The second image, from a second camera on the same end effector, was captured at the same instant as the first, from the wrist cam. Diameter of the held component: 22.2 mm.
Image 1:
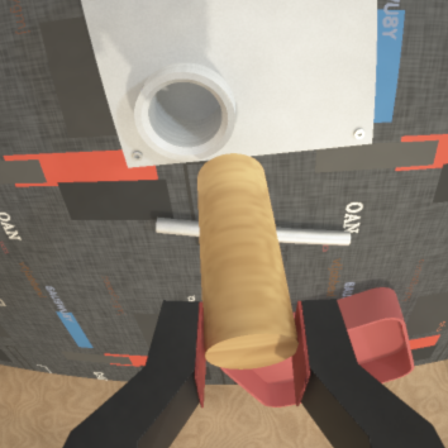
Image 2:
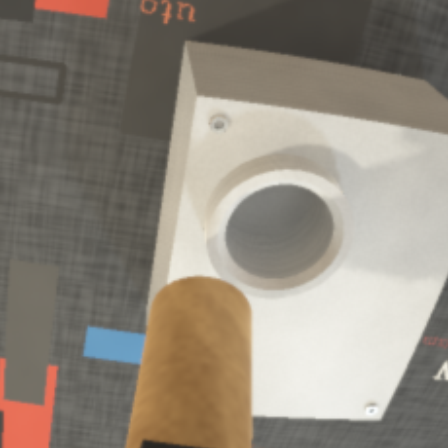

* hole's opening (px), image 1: (184, 119)
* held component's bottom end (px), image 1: (231, 179)
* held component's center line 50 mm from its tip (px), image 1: (247, 316)
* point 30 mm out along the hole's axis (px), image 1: (172, 172)
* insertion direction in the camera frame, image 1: [0.00, -0.54, 0.84]
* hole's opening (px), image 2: (281, 238)
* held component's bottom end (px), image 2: (201, 315)
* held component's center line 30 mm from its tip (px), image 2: (191, 425)
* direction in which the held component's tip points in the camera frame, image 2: [0.12, -0.59, 0.80]
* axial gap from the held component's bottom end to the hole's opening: 12.9 mm
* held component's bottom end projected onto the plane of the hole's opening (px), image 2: (197, 280)
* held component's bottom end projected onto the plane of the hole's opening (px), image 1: (231, 156)

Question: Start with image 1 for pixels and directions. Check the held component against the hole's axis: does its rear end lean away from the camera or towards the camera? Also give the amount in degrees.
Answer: away, 5.2 degrees

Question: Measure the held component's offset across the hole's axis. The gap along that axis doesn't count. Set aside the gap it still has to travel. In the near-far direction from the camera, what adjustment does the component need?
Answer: Move it nearer the camera.

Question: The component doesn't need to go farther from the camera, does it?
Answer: No, it doesn't.

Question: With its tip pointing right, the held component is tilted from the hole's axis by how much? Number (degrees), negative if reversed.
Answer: -5.8

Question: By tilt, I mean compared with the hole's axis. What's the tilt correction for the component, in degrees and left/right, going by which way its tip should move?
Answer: 5.8° right
